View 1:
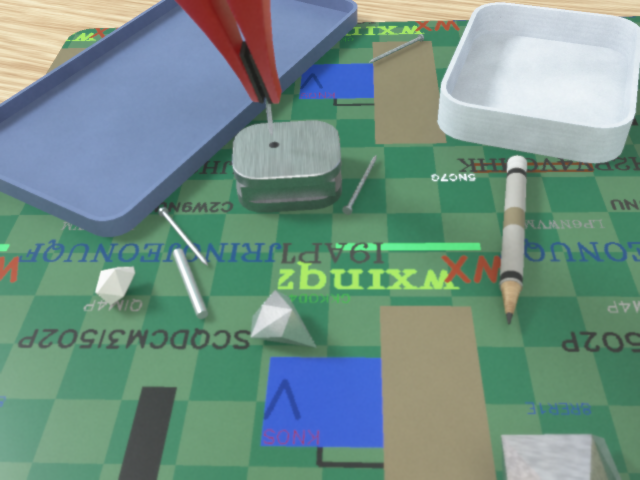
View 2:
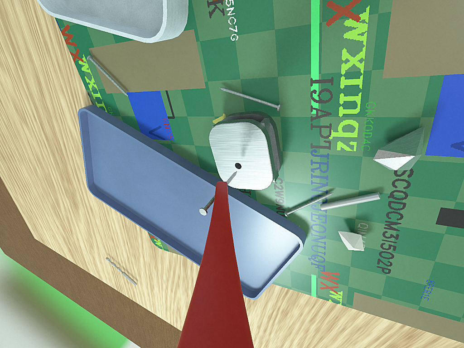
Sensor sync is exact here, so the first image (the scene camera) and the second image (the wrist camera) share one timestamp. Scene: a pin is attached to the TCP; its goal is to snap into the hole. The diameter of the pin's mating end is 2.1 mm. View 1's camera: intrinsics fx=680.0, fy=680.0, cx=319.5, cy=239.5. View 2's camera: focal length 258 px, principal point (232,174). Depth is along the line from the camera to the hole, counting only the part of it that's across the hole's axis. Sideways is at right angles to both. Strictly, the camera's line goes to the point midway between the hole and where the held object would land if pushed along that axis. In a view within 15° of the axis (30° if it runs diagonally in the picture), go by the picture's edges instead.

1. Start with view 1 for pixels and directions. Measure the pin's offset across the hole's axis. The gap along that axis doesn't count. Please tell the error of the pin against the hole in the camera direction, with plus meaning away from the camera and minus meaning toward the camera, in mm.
-2 mm

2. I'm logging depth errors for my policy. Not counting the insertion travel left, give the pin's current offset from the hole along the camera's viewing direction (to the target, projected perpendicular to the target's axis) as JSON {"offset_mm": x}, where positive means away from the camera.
{"offset_mm": -2}
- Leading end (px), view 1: (271,136)
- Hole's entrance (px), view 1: (274,144)
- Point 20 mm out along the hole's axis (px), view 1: (270,108)
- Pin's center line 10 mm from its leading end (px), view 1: (269,117)
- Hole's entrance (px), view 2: (238,165)
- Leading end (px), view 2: (236,171)
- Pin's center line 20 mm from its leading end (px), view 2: (222,188)
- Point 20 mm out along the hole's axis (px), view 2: (224,181)
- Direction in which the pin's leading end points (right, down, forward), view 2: [0.44, -0.51, 0.74]
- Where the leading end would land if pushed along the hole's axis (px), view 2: (240,166)
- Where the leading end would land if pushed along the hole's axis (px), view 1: (273,147)
